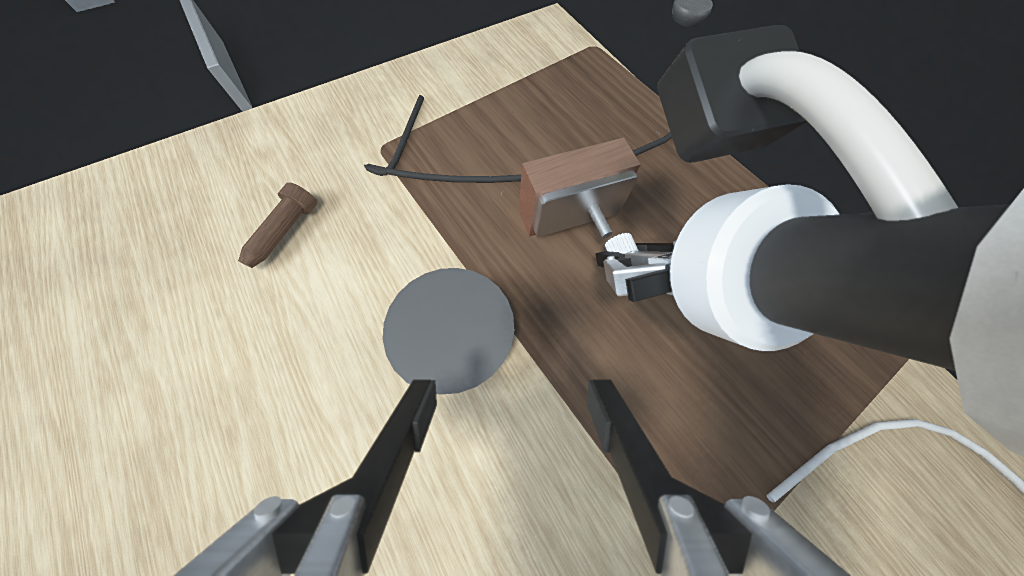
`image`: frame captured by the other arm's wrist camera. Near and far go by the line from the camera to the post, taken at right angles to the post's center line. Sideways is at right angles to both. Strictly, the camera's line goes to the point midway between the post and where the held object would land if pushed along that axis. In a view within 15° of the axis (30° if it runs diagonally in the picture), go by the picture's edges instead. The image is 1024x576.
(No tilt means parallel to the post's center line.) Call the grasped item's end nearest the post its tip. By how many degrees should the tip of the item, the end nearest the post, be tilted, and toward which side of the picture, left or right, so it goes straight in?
3.8° to the left
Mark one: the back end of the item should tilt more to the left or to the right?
right
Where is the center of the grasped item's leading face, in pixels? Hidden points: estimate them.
(617, 240)
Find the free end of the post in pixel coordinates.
(607, 235)
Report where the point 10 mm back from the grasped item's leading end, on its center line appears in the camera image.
(622, 251)
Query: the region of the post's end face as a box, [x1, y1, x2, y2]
[602, 231, 612, 238]
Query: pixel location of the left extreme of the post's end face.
(602, 238)
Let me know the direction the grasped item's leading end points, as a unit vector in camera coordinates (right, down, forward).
[-0.28, -0.90, 0.33]
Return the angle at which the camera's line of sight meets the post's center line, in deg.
67.8°
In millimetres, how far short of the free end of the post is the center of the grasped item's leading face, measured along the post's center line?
6.5 mm
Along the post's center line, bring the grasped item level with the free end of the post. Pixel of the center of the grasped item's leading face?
(614, 233)
